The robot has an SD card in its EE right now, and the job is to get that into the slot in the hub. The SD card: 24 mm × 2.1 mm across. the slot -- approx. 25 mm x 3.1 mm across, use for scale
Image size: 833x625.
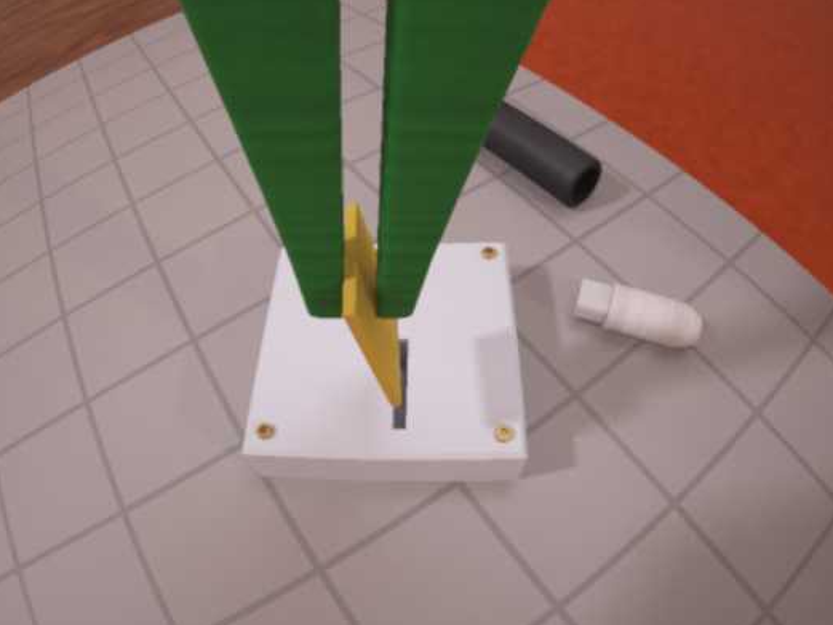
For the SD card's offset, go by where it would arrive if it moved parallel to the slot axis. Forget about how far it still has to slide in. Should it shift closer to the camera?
No
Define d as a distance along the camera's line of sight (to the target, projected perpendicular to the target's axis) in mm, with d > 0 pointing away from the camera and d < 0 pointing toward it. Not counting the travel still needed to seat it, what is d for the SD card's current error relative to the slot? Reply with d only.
-4.6
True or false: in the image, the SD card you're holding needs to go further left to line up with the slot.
False
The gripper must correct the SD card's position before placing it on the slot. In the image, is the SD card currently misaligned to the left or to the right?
To the left
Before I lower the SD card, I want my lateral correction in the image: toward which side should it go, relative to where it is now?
The right.
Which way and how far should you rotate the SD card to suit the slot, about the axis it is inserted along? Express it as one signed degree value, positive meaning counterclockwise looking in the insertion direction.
-3.9°
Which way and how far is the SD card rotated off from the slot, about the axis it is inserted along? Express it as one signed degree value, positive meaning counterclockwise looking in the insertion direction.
+3.9°
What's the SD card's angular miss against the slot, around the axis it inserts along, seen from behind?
3.9 degrees counterclockwise
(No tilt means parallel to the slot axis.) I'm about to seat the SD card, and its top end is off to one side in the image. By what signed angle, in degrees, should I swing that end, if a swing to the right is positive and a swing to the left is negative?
9.0°
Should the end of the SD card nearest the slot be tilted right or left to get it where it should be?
left
